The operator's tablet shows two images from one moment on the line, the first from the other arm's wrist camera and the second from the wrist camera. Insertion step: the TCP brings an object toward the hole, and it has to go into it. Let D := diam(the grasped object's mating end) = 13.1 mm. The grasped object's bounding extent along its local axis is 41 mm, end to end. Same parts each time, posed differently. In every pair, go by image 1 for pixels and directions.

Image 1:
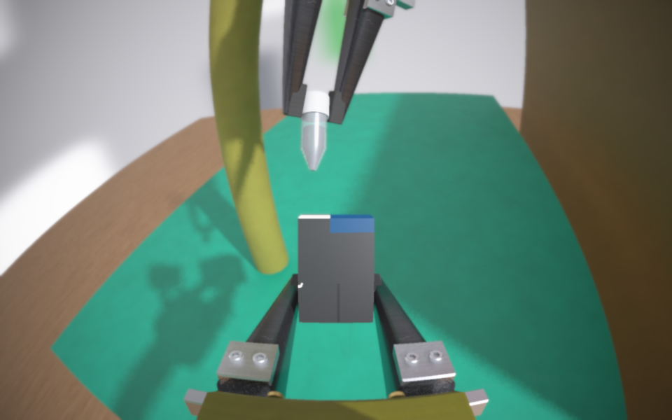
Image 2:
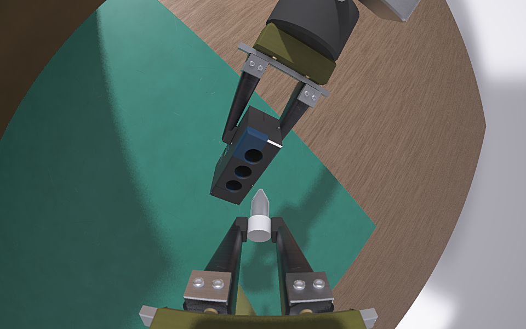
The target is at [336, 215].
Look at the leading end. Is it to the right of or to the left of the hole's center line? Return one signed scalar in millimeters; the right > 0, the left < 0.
-11.6
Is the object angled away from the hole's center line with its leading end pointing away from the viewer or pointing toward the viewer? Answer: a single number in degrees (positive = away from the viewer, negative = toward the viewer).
-3
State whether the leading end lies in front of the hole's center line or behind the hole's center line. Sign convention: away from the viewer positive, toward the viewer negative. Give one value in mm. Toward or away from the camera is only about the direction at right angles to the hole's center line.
10.1

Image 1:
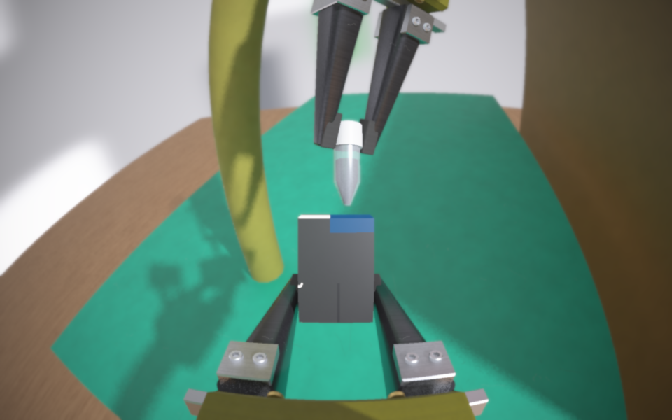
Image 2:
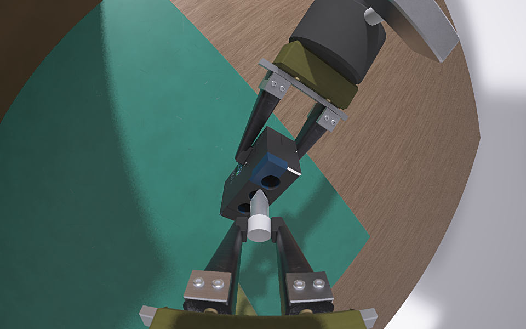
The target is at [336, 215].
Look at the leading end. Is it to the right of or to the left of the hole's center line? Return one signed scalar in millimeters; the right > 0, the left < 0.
5.1
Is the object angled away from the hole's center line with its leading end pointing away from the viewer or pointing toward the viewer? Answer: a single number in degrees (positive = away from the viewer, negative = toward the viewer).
0
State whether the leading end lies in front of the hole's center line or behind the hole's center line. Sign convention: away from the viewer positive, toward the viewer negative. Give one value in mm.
7.4

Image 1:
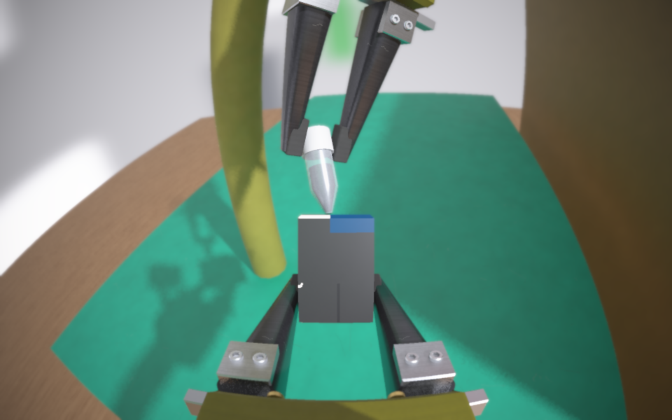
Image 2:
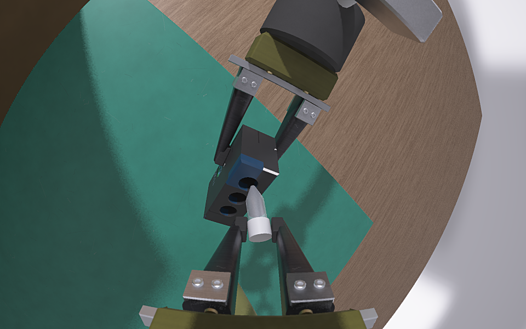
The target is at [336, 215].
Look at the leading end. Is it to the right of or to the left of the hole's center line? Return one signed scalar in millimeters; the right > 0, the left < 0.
-3.6
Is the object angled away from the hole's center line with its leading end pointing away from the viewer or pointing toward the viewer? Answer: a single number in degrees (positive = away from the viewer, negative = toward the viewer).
-5
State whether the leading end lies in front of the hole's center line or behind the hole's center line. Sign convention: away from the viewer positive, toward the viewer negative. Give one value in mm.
-0.6

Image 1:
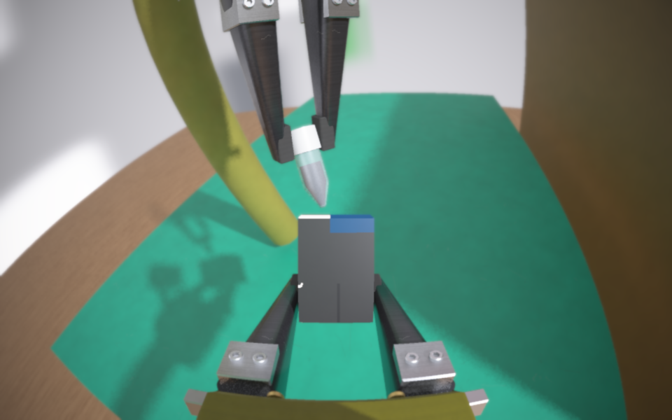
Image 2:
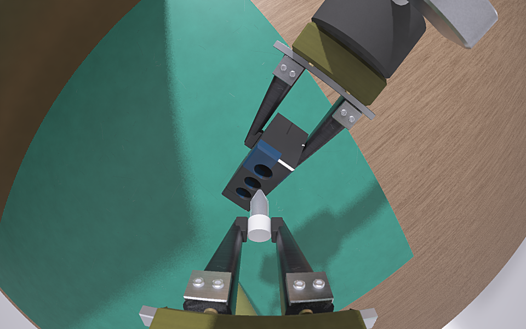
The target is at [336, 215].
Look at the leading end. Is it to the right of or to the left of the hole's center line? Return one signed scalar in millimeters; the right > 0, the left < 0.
-6.7
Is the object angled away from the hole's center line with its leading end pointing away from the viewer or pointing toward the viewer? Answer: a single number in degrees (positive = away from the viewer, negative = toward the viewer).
14
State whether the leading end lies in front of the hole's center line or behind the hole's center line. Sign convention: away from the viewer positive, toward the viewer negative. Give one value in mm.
14.2

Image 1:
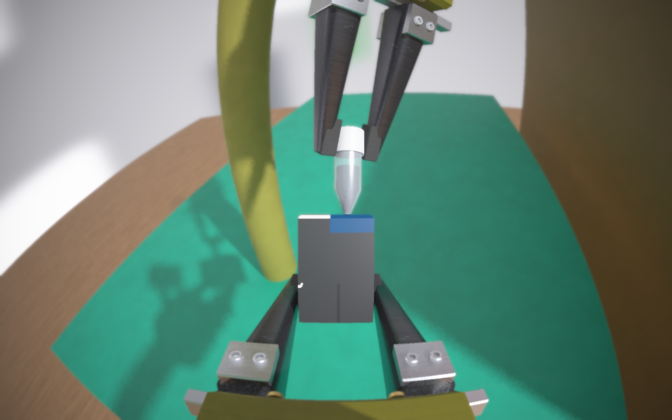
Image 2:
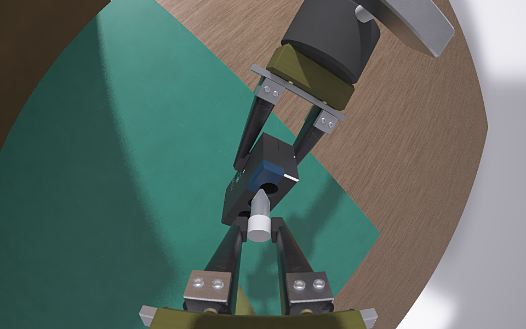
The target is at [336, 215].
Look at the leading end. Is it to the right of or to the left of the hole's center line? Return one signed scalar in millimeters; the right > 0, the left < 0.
5.0
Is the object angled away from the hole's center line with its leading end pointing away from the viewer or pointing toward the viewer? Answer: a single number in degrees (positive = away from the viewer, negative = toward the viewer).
-2
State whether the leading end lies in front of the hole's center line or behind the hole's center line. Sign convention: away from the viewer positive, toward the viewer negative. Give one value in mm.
2.2

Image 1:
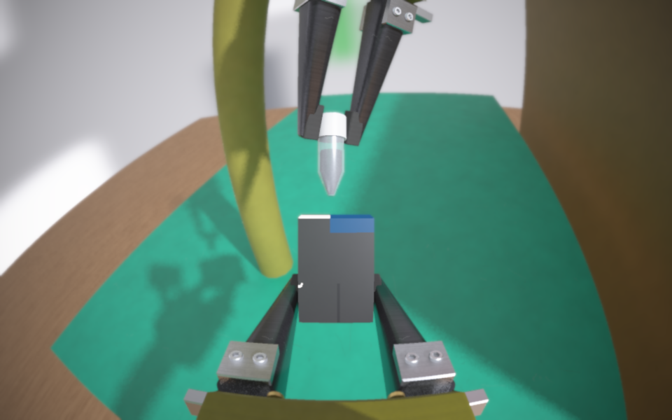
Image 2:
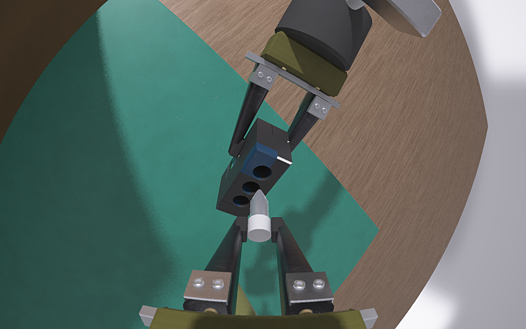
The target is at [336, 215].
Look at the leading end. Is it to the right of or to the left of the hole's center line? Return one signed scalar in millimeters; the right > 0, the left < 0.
-2.6
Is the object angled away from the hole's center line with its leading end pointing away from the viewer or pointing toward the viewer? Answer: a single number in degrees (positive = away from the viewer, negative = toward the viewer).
1
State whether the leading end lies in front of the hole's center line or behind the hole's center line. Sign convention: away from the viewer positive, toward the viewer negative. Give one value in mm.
9.1
